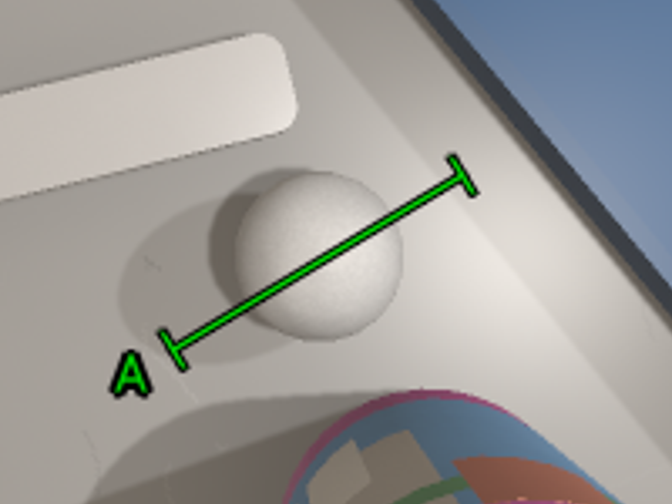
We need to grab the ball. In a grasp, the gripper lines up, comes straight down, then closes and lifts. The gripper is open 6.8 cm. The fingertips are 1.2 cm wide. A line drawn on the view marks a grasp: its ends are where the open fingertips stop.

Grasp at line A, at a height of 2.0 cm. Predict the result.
It's held firmly, and lifts cleanly.
